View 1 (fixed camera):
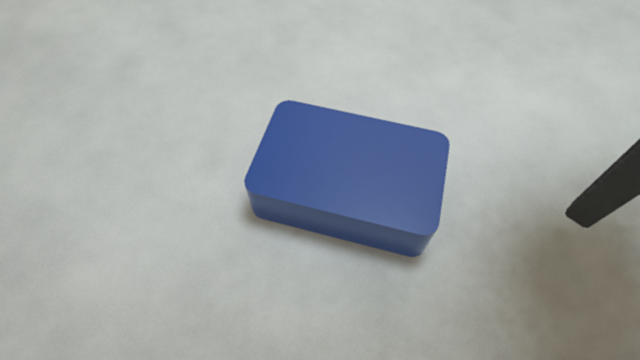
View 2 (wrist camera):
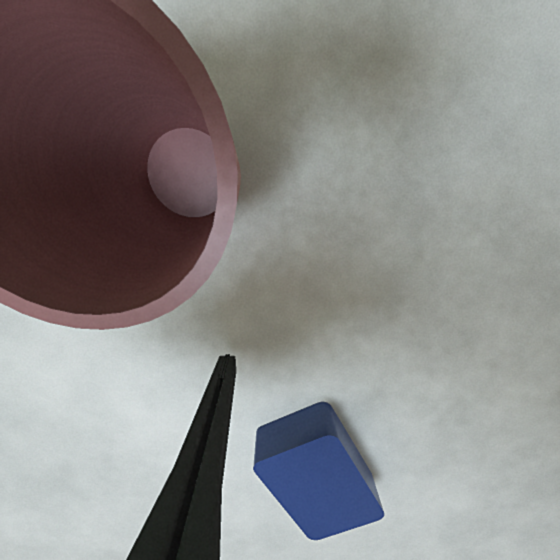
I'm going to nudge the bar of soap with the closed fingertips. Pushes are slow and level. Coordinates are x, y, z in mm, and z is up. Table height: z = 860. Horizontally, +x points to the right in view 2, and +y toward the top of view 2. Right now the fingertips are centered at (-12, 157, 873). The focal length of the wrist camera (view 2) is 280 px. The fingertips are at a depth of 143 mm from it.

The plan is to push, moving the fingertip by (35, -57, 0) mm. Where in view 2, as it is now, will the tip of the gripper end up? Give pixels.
(295, 443)

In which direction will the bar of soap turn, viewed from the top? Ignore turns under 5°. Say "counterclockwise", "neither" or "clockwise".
neither
